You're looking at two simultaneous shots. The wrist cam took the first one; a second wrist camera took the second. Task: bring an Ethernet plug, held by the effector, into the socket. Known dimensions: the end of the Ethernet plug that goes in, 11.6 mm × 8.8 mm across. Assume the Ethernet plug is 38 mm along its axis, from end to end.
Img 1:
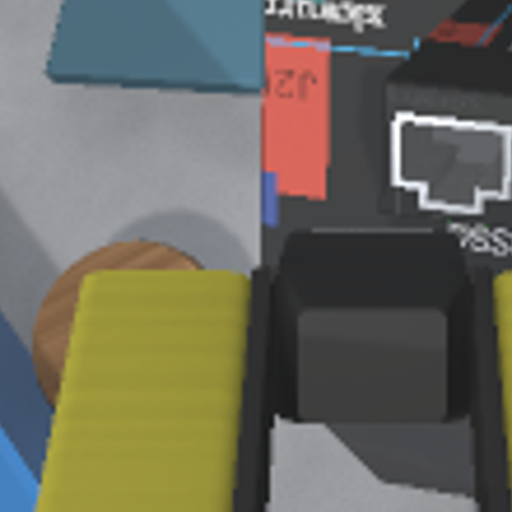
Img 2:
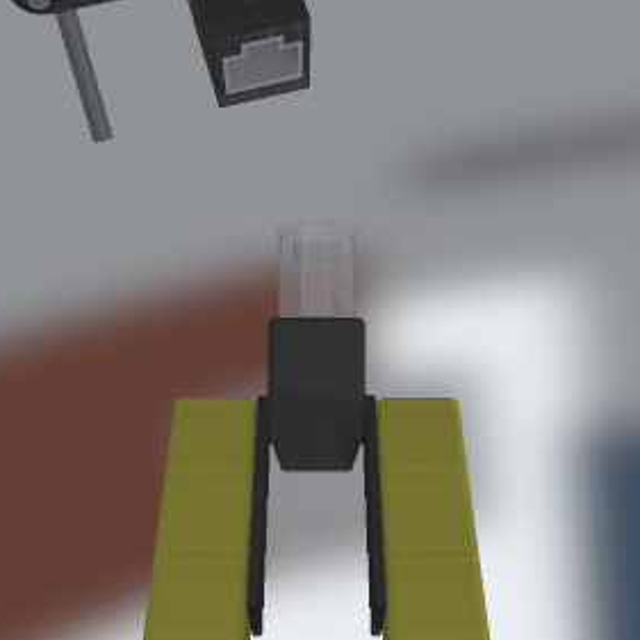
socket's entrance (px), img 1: x=452, y=156
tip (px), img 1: x=372, y=261
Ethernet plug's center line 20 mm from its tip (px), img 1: x=372, y=309
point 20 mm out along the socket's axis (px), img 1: x=406, y=216
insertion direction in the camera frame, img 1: [0.28, -0.24, 0.93]
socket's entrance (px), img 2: x=263, y=68
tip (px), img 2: x=316, y=232
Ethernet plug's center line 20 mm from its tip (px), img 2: x=316, y=356
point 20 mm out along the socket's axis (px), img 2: x=295, y=166
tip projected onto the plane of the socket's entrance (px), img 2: x=263, y=67
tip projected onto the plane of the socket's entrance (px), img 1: x=452, y=156

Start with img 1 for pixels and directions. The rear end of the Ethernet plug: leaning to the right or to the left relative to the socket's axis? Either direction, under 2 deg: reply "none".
right

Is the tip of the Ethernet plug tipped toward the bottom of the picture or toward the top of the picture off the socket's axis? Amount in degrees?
11 deg down

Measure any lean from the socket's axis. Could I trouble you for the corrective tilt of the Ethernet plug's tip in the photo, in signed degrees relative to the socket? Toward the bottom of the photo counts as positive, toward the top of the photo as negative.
-11°
